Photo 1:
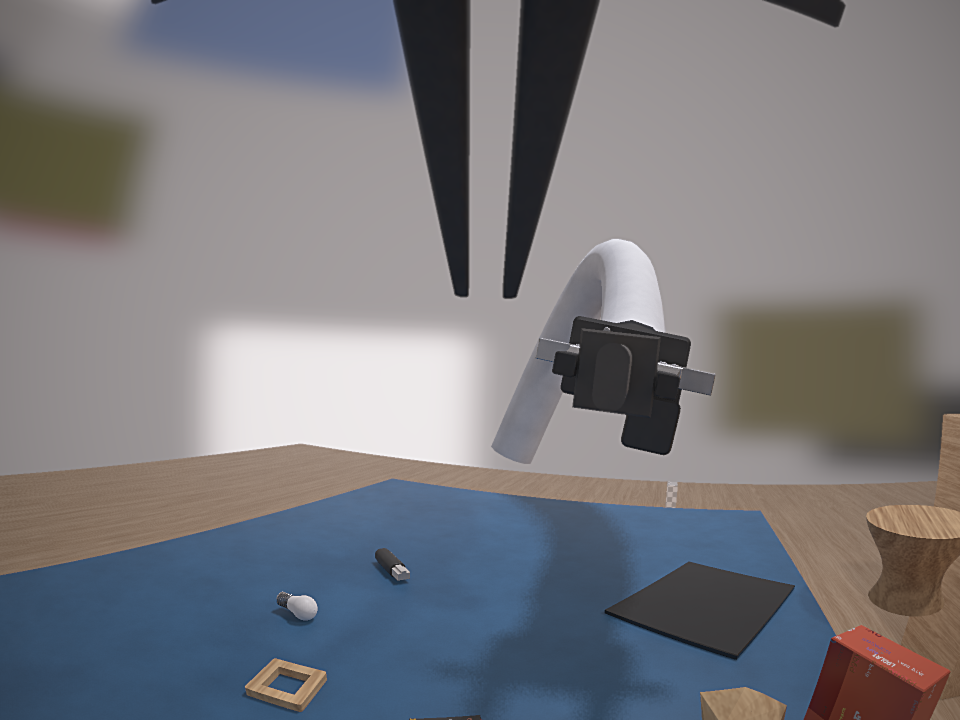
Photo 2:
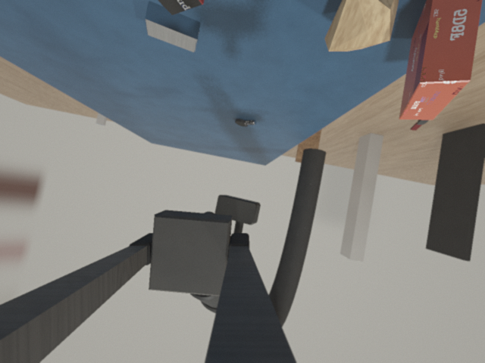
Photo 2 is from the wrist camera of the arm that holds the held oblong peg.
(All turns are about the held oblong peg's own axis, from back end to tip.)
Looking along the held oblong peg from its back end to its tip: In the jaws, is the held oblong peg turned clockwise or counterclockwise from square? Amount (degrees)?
5 degrees clockwise

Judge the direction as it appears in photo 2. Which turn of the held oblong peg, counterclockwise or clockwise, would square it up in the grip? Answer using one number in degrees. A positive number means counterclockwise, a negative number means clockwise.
5

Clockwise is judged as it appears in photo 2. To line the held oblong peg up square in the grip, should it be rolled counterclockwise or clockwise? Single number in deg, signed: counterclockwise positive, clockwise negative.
5

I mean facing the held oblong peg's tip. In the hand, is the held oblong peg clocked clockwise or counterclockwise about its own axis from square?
counterclockwise
